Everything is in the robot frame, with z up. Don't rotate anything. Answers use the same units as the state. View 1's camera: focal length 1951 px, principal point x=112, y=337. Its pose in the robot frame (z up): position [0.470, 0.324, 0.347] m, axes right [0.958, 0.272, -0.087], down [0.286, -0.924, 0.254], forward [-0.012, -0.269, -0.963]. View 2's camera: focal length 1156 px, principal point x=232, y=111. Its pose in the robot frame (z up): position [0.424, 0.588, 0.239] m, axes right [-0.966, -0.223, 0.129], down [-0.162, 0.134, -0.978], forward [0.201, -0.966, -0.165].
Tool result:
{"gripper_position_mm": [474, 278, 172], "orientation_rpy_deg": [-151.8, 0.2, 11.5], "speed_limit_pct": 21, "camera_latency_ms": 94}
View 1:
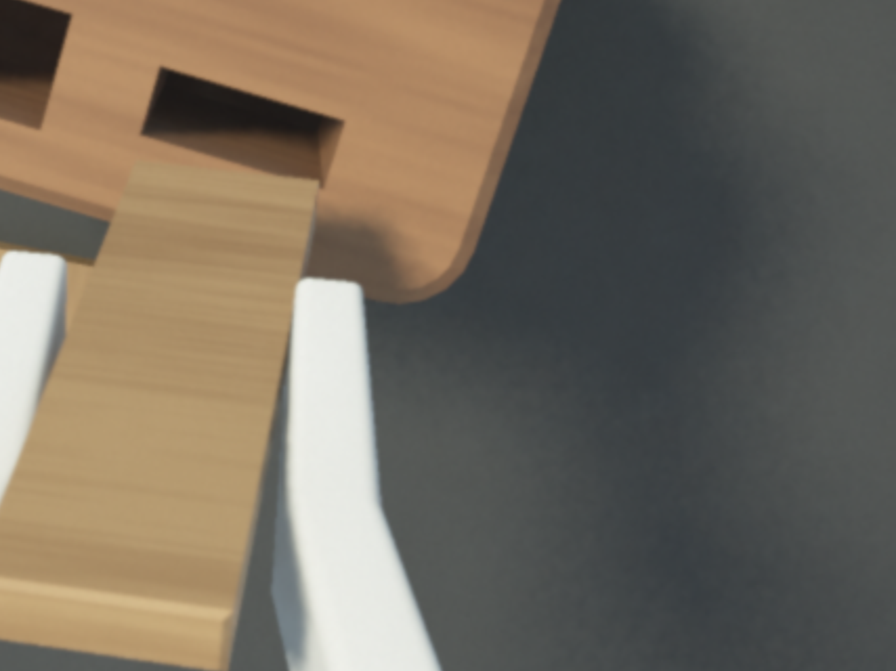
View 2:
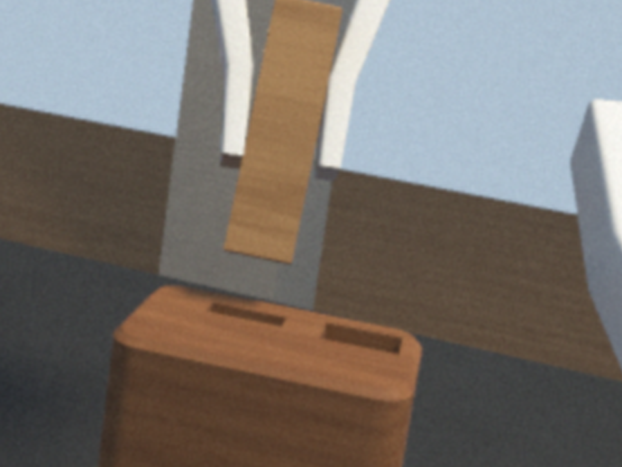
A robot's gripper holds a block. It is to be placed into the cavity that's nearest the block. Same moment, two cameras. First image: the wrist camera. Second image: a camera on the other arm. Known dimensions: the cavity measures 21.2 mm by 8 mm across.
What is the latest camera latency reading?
94 ms
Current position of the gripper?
[474, 278, 172]
